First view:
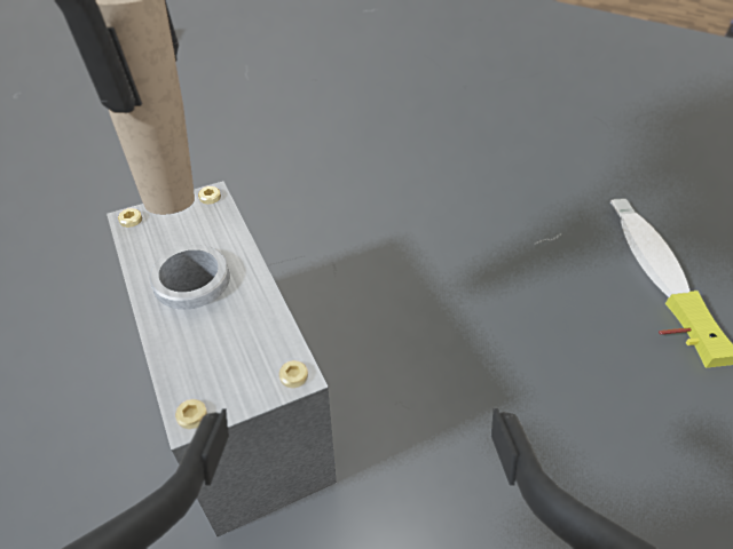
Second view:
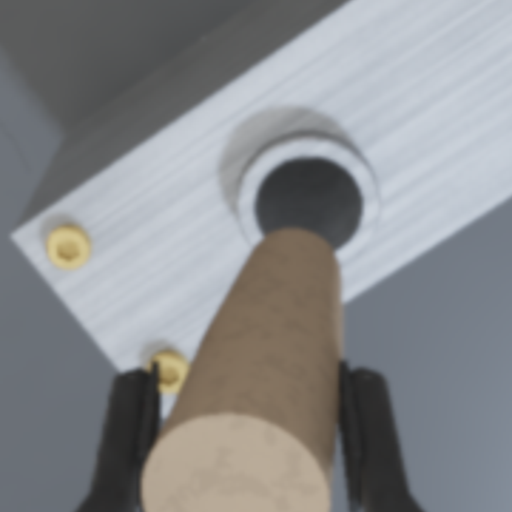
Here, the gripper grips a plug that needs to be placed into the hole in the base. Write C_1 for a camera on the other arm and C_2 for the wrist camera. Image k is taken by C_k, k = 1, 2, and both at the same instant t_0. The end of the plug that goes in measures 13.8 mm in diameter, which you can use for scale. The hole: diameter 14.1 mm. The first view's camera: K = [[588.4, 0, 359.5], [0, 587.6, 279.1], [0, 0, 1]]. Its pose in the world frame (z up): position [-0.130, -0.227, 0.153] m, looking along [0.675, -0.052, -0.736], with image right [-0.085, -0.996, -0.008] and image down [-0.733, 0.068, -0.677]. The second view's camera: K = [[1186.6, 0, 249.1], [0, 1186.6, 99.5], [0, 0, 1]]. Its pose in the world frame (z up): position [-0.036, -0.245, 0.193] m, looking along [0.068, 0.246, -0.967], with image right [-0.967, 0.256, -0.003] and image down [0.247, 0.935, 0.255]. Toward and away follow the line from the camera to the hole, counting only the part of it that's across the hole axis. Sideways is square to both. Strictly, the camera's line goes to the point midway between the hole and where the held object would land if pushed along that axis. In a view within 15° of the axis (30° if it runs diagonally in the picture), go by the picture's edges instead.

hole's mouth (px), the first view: [188, 270]
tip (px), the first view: [169, 201]
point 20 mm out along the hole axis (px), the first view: [167, 206]
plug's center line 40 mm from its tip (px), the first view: [122, 6]
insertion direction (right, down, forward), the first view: [0.01, 0.68, 0.74]
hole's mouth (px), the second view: [308, 207]
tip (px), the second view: [293, 273]
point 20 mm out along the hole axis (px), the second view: [317, 270]
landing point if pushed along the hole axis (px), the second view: [288, 214]
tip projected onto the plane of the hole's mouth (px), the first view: [189, 262]
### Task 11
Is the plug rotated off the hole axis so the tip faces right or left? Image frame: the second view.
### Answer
right
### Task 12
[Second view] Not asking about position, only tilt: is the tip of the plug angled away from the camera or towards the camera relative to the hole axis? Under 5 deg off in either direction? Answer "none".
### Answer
none
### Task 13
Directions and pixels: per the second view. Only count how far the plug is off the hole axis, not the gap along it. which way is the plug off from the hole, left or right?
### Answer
left
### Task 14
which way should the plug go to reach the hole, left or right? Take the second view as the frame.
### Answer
right
